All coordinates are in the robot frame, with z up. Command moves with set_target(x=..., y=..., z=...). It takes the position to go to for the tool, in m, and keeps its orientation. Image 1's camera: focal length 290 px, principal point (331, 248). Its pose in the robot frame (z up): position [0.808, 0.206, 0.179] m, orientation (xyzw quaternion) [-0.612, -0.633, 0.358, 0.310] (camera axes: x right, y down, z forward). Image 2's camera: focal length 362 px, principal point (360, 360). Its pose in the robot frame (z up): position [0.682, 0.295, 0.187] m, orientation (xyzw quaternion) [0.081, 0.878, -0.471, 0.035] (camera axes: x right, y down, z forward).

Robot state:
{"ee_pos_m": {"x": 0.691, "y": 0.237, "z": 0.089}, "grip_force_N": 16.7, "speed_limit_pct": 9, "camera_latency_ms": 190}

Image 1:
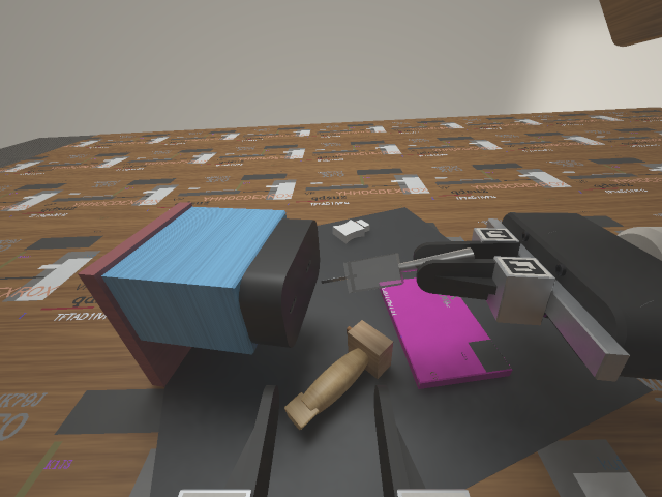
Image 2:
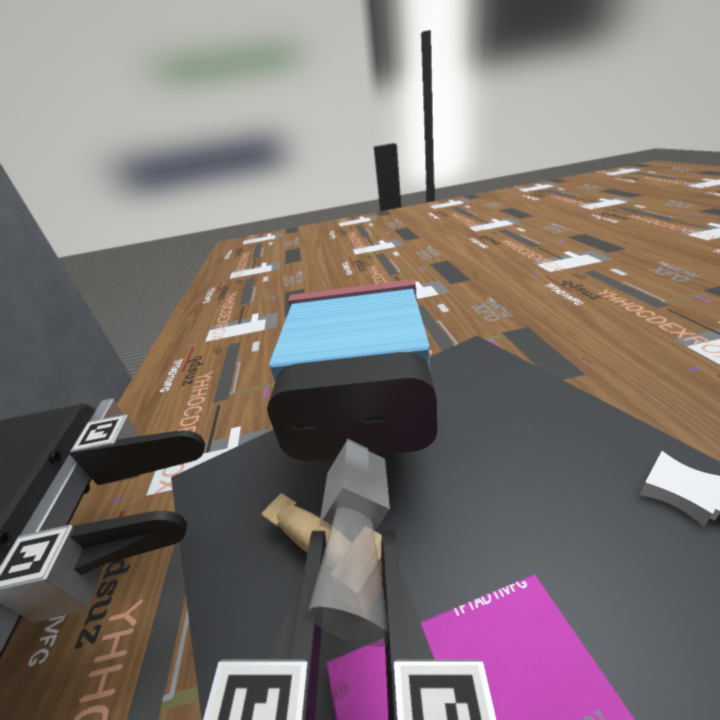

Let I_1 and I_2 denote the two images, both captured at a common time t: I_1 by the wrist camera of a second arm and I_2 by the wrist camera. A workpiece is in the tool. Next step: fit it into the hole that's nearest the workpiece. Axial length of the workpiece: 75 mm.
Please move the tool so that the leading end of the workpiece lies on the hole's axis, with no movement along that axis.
set_target(x=0.683, y=0.238, z=0.093)
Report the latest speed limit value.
9%
